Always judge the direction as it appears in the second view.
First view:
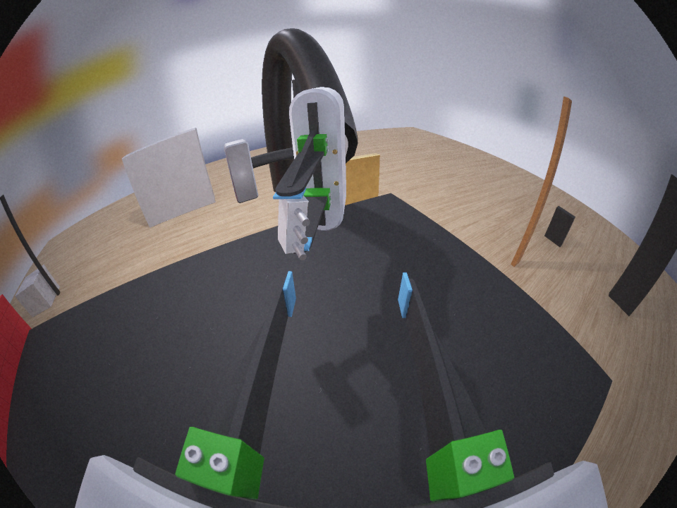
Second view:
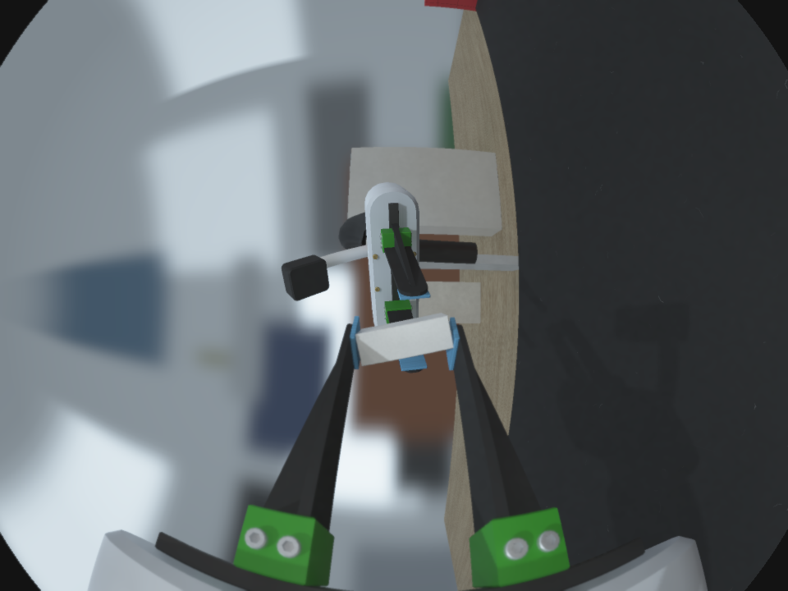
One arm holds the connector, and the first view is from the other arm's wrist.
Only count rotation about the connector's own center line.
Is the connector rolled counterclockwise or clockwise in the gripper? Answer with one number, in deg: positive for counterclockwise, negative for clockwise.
12.1
